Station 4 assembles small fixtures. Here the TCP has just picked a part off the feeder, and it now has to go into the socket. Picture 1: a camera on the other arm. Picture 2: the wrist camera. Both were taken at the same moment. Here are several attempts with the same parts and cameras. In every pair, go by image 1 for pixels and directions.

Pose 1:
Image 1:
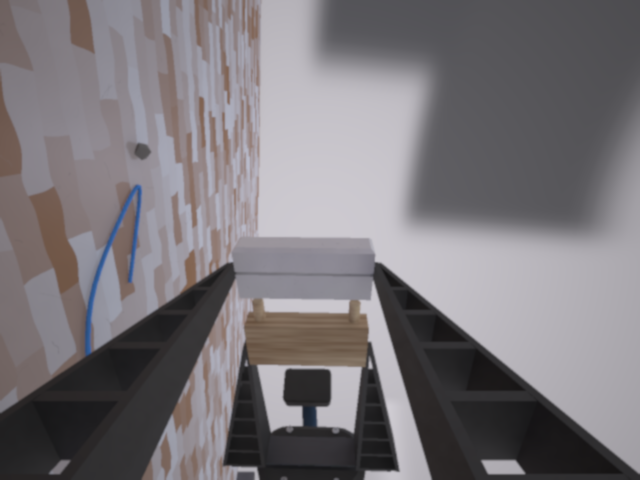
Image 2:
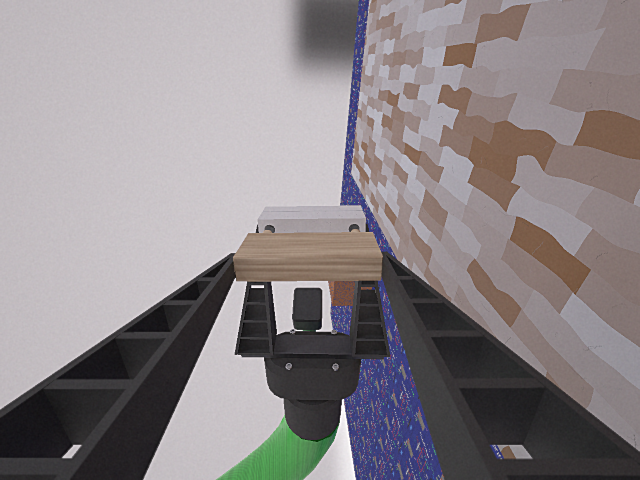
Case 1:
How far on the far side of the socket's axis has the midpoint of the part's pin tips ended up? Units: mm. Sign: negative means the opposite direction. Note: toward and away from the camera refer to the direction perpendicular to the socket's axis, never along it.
0.0
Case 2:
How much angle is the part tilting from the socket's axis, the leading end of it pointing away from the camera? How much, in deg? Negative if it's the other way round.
0
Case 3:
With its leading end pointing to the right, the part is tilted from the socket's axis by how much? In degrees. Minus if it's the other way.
0

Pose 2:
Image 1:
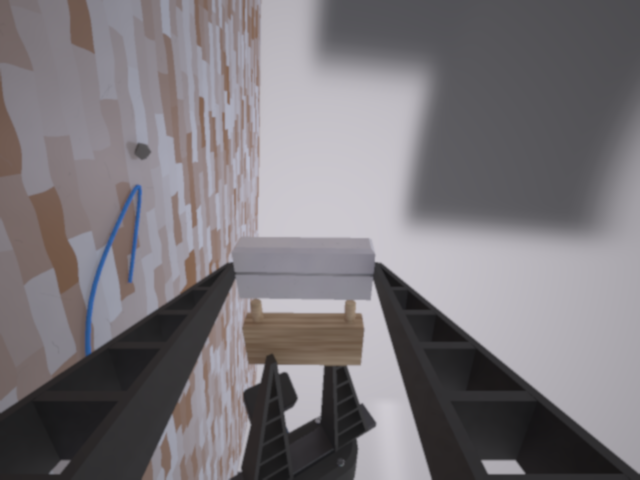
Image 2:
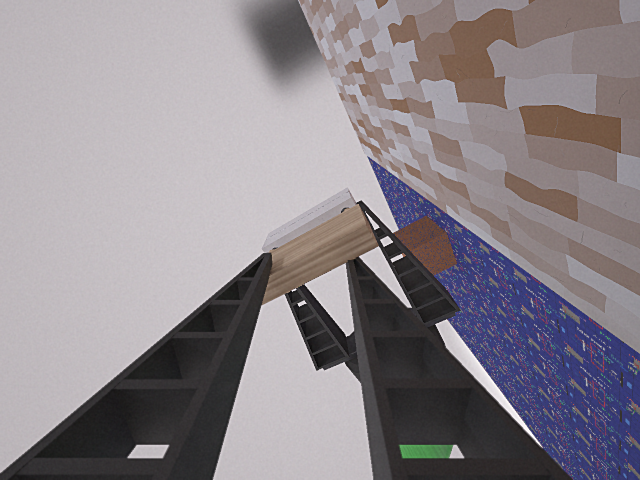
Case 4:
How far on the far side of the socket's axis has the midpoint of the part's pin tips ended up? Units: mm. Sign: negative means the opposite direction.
2.8
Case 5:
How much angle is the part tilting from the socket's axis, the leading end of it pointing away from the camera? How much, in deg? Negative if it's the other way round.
0
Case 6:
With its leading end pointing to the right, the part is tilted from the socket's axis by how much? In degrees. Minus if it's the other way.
0

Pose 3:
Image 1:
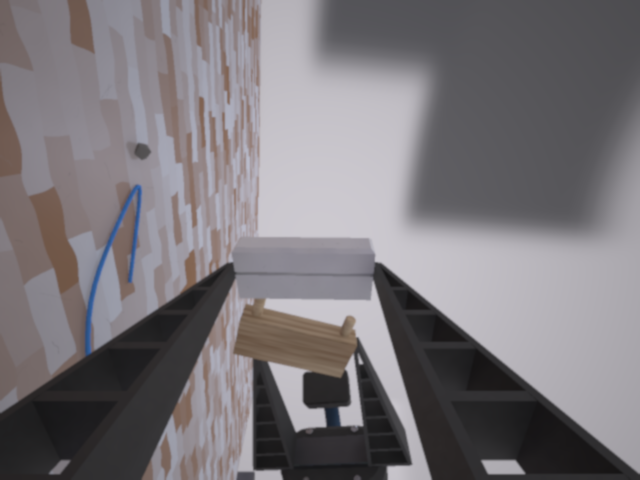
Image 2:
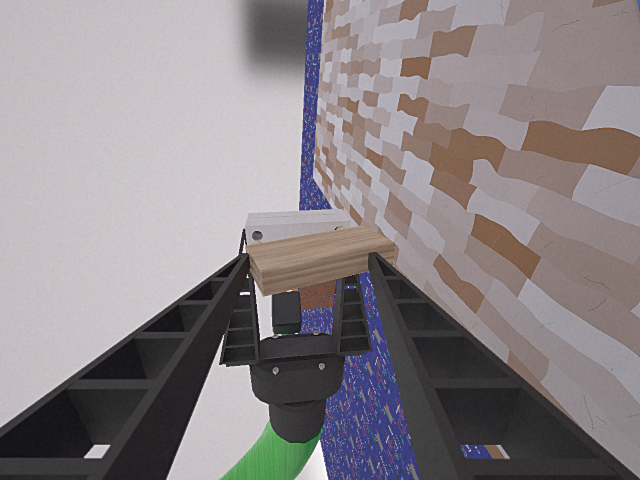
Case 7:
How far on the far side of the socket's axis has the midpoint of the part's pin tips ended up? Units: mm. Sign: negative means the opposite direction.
2.9
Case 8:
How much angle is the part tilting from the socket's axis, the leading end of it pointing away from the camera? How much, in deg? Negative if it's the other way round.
-3
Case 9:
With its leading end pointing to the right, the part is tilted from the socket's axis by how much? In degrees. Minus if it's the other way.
16

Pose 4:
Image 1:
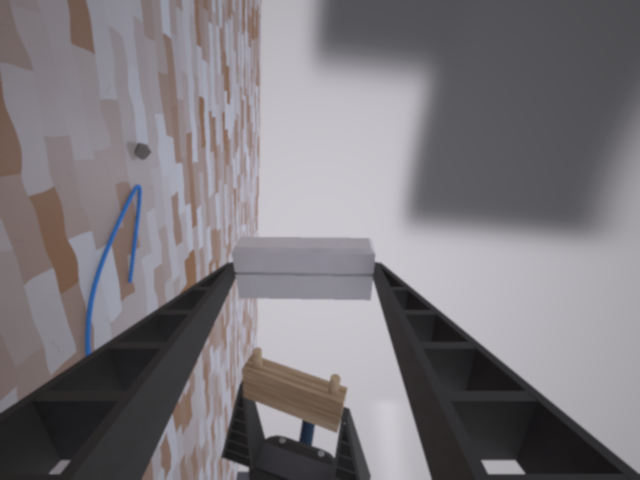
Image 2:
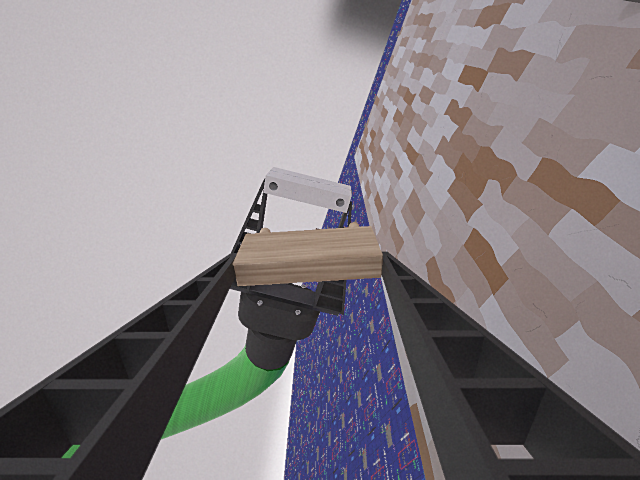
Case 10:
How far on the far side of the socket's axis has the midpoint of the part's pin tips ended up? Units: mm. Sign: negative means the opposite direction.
0.7
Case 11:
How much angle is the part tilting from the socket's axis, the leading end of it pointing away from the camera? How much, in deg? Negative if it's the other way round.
-1
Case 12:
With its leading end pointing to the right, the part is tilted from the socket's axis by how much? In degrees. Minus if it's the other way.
5
